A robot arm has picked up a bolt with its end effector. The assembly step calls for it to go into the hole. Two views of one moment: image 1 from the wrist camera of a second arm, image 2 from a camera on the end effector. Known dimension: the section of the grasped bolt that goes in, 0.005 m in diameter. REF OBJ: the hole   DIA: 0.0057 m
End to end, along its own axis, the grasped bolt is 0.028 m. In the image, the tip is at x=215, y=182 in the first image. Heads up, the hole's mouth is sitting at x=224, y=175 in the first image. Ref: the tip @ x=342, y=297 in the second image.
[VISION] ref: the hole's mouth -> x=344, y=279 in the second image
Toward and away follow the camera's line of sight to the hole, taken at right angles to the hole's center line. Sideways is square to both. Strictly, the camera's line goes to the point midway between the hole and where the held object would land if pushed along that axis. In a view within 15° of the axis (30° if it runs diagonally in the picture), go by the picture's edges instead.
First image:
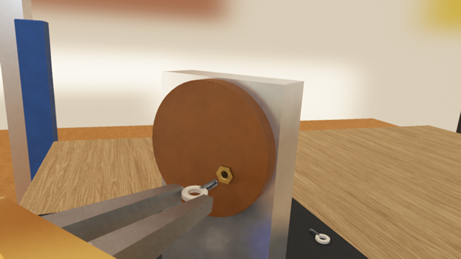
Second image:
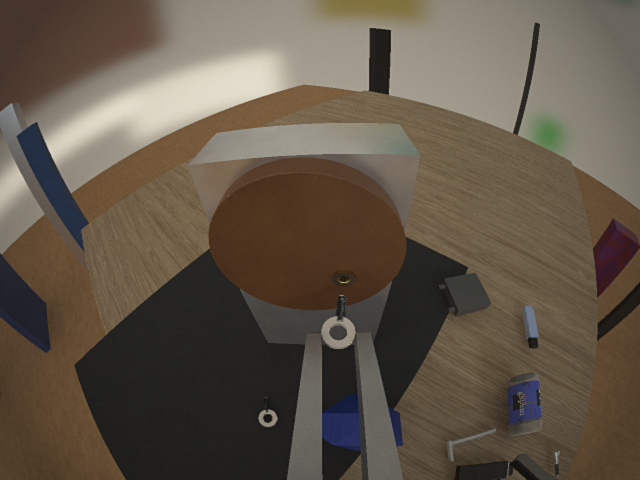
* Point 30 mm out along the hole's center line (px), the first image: x=198, y=189
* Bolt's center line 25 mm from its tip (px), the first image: x=189, y=197
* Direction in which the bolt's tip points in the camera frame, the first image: [0.61, -0.24, 0.76]
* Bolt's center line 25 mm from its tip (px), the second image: x=337, y=341
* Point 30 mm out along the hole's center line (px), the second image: x=345, y=329
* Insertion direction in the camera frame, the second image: [0.03, -0.71, 0.71]
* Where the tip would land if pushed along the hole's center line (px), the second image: x=341, y=282
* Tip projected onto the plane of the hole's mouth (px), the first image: x=222, y=178

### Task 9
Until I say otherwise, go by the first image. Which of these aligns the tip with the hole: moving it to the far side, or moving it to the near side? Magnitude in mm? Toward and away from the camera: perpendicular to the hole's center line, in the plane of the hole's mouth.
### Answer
Near side, 2.6 mm

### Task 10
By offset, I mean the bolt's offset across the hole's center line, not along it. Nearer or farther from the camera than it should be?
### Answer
farther

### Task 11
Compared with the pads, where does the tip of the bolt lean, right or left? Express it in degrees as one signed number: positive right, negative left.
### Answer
+8

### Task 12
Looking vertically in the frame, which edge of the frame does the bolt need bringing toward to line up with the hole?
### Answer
The top edge

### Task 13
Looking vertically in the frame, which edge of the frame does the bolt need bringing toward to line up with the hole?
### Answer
The top edge

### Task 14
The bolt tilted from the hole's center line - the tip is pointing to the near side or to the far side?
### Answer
Near side
